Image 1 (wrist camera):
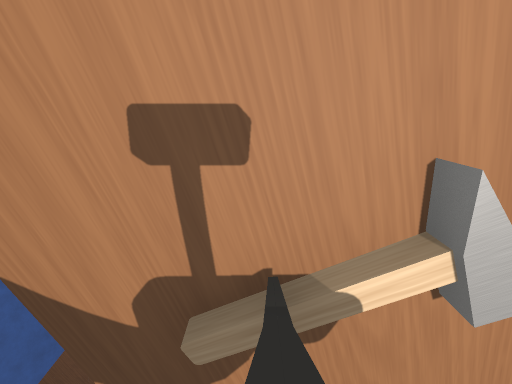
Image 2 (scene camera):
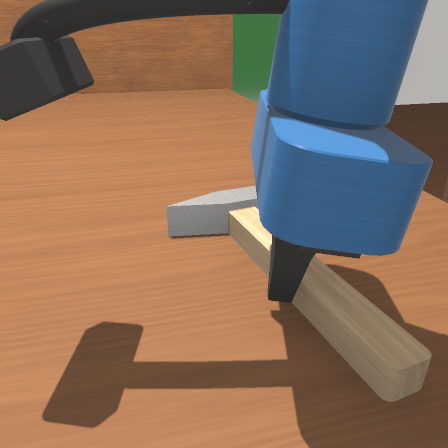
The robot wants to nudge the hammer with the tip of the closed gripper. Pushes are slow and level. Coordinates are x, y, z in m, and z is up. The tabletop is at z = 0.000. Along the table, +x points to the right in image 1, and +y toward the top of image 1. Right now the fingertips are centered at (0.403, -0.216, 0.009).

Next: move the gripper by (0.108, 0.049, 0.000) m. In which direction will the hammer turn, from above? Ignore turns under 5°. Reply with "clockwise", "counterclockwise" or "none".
clockwise

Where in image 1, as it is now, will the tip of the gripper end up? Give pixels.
(465, 213)
